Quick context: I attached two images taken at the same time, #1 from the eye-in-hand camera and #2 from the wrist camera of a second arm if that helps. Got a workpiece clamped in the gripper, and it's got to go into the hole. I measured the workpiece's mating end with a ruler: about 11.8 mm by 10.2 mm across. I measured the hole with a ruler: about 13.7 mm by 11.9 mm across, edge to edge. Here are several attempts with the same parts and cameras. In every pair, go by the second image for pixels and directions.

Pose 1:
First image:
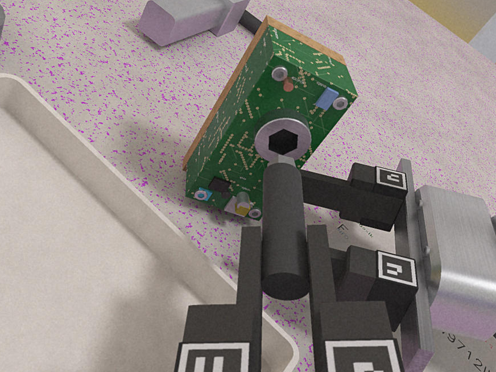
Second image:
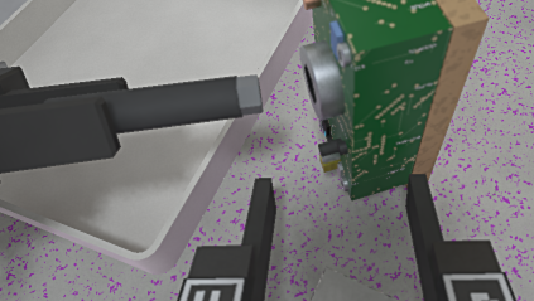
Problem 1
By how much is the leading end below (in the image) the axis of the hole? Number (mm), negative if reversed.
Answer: -1

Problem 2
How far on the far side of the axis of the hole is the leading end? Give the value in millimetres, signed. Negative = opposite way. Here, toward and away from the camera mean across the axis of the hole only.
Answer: 2

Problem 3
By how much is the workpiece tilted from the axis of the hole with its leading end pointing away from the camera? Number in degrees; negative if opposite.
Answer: -3

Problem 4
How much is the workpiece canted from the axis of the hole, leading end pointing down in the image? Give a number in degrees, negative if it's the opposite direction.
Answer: 8
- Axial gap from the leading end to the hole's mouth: 15 mm

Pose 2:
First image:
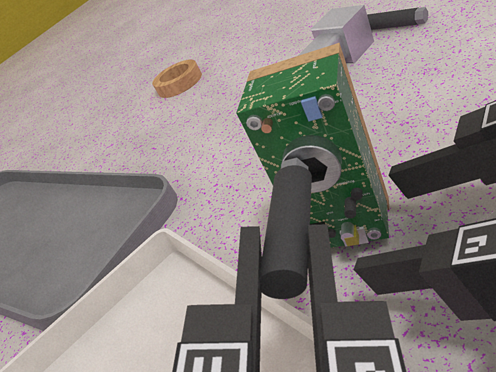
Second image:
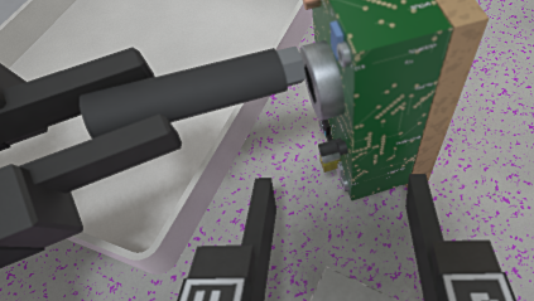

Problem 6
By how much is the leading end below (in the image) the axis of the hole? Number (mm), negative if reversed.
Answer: -6

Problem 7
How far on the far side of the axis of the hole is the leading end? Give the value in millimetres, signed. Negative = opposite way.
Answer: 1

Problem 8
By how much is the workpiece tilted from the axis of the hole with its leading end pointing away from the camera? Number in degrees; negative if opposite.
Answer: 7

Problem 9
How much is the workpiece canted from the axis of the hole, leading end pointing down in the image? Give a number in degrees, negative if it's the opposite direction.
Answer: 0
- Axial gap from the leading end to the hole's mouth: 1 mm

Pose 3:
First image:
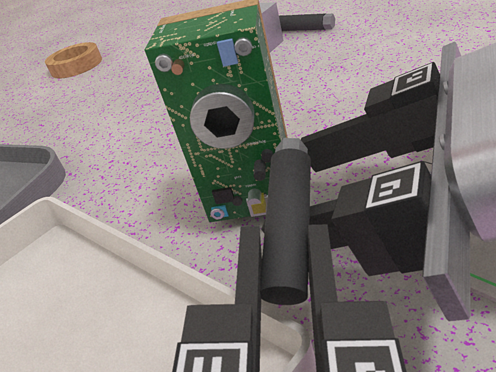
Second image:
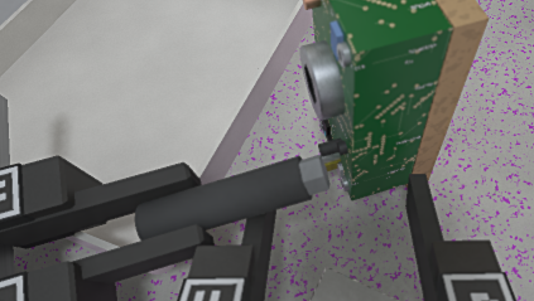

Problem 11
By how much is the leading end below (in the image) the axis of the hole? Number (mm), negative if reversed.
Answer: 27

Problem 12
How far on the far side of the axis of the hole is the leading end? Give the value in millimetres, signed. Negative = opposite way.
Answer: -2

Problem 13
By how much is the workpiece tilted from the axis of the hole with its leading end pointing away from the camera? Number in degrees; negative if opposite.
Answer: -14

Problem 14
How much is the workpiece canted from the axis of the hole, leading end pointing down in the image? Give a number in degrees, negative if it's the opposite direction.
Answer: -2
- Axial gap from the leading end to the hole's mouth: 3 mm
